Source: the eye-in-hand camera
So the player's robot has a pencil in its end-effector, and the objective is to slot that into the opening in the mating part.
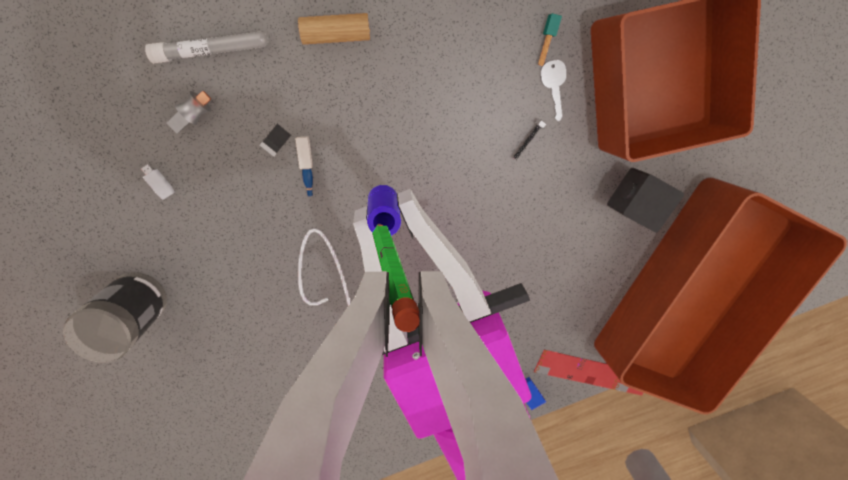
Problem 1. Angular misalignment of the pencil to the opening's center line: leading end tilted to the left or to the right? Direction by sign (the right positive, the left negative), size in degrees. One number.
-6
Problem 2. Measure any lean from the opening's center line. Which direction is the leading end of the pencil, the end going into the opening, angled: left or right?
left
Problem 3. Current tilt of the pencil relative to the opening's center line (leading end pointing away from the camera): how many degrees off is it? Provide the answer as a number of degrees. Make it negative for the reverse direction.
+3
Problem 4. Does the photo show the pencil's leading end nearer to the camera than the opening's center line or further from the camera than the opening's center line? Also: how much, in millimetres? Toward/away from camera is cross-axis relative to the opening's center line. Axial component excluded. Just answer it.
nearer, 3 mm
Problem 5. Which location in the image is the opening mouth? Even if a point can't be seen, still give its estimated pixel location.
(384, 222)
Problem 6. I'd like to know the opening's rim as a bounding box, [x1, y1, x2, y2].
[372, 211, 395, 232]
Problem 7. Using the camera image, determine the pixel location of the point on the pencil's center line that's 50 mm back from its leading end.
(391, 267)
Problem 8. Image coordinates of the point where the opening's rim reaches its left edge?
(373, 222)
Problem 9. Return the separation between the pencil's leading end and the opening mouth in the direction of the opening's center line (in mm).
9 mm
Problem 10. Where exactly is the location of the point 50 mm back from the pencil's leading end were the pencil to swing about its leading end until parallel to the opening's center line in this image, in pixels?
(379, 273)
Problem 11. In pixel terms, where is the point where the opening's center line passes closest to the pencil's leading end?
(384, 229)
